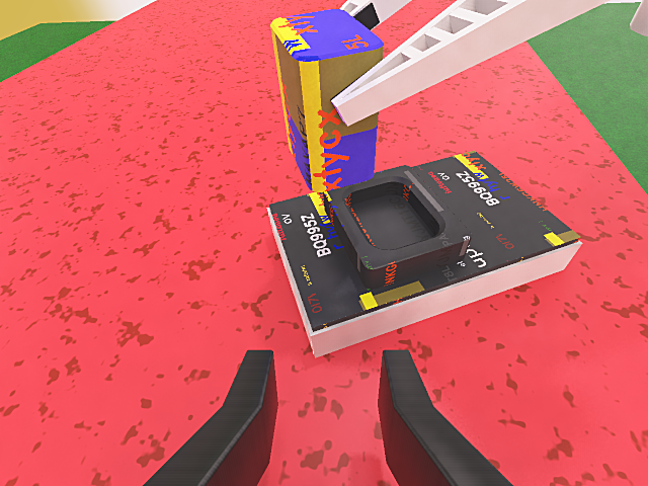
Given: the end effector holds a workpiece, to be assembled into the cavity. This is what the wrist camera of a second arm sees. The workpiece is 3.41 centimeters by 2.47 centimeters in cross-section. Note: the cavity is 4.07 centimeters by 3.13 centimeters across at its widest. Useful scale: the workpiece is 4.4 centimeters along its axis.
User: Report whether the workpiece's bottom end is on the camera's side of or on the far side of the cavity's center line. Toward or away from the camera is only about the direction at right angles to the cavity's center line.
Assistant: camera's side

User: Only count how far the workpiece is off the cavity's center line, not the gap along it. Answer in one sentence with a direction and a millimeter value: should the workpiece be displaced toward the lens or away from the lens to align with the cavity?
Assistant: It should be displaced 4.8 mm away from the lens.

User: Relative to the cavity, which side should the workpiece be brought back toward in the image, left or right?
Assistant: Right

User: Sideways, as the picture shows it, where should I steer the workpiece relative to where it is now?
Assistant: Further right

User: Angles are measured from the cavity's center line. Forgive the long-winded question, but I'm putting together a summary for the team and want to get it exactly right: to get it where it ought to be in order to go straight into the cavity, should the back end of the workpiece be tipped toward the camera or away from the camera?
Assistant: Away

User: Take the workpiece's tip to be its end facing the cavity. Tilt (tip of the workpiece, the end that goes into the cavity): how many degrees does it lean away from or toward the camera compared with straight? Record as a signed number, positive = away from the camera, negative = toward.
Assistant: 2.7°

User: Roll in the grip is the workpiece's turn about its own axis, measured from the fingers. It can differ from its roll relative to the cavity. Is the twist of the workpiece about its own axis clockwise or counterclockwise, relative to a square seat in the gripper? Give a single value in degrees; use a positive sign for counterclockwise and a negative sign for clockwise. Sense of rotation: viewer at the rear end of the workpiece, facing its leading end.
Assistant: 0.0

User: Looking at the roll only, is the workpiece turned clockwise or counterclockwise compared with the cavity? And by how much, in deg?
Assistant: 0.0°

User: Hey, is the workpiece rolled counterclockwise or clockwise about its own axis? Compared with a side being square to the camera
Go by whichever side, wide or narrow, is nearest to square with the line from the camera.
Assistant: counterclockwise

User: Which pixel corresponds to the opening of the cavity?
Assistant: (390, 209)

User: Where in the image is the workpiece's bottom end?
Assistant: (329, 160)

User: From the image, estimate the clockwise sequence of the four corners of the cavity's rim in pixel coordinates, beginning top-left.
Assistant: (341, 191), (401, 175), (448, 229), (377, 250)

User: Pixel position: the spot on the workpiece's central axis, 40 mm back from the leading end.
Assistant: (323, 45)

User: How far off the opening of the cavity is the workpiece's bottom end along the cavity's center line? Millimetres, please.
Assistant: 28.2 mm

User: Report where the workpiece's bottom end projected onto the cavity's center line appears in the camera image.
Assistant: (396, 152)

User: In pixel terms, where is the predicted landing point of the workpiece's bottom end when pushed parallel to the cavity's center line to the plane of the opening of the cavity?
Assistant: (333, 215)

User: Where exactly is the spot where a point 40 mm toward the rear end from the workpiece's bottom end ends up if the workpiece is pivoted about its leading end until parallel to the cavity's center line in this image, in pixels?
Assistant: (321, 42)

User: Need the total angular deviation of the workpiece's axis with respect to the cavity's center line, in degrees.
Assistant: 3.0°
